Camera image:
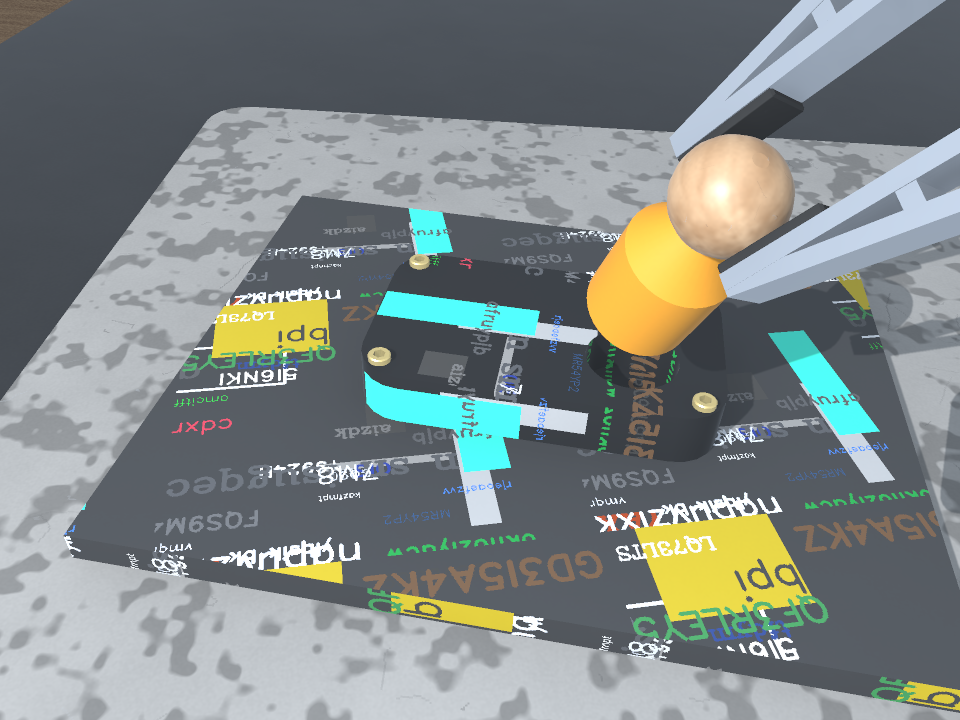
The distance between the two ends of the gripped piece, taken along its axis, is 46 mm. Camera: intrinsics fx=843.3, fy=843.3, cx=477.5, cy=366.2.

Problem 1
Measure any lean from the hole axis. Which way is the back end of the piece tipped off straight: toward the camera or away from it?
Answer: The back end is tipped toward the camera.
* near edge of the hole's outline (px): (626,387)
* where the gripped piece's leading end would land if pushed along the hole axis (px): (616,419)

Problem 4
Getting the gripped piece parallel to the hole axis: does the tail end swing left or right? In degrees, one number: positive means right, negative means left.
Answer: -16.5
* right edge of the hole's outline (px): (679,366)

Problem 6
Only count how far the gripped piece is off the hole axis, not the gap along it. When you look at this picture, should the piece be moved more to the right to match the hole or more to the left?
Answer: right

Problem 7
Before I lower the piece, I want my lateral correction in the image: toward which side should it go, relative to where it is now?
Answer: The right.
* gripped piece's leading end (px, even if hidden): (637,307)
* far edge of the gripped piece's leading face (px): (651,267)
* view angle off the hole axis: 52.1°
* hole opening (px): (632,358)

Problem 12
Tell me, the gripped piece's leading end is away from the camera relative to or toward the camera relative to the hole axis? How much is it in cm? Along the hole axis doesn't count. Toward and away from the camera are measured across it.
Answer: 2.2 cm toward
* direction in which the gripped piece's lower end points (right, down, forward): [-0.21, 0.39, 0.89]
